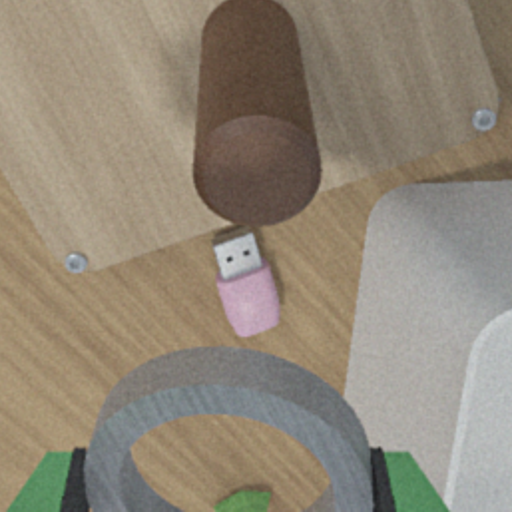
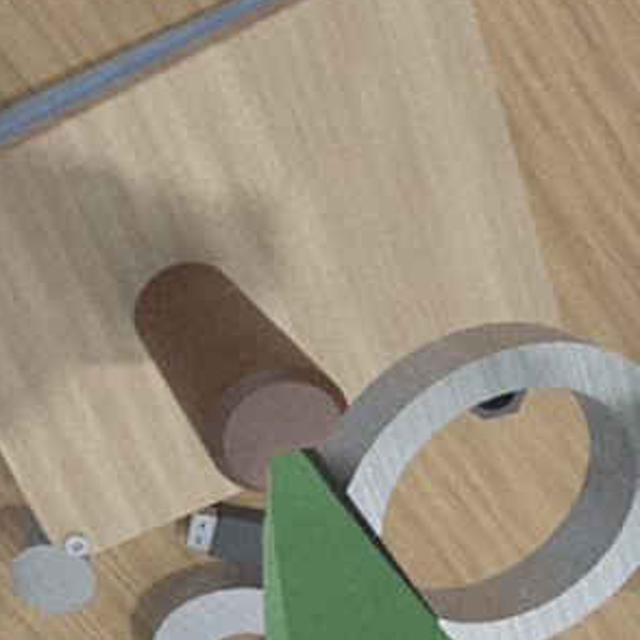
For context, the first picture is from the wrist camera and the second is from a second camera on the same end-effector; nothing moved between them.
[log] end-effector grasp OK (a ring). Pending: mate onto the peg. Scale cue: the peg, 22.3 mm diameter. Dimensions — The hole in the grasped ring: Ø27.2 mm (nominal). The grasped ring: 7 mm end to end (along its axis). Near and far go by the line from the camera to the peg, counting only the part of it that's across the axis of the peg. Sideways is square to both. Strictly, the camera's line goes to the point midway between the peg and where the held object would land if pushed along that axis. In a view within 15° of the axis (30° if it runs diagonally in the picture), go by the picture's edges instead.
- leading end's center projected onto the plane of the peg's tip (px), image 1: (230, 252)
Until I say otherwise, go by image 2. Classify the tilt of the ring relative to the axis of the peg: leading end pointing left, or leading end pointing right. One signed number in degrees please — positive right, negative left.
-5
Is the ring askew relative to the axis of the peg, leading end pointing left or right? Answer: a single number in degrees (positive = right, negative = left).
-5
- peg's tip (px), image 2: (282, 436)
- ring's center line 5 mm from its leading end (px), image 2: (499, 503)
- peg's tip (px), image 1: (257, 179)
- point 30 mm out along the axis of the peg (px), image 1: (264, 298)
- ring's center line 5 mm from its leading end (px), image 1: (227, 485)
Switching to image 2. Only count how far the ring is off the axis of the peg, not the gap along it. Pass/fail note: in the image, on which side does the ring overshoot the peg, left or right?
Right
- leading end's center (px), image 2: (468, 481)
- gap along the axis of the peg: 42.2 mm
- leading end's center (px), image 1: (231, 452)
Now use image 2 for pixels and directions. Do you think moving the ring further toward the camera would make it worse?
Yes
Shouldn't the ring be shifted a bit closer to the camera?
No
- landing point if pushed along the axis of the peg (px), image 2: (319, 343)
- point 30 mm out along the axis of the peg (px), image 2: (364, 541)
